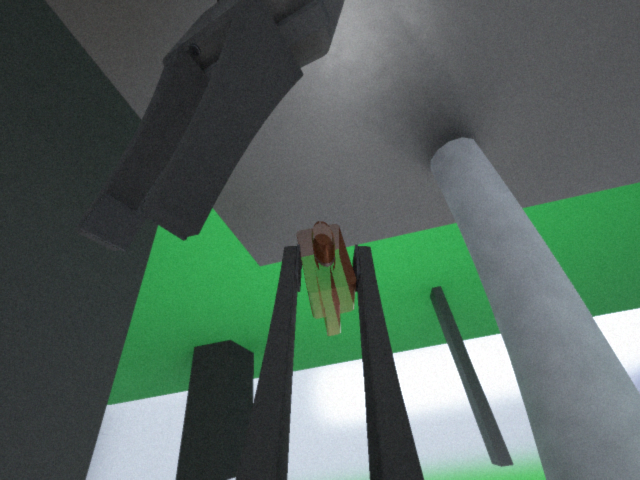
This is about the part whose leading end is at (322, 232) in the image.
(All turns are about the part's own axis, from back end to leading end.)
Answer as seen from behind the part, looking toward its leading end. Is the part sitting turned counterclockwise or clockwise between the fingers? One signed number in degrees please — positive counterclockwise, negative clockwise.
-12
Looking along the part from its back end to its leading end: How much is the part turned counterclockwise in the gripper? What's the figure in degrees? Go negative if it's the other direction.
-12
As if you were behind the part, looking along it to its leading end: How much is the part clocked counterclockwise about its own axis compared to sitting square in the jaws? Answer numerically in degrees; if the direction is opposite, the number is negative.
-12
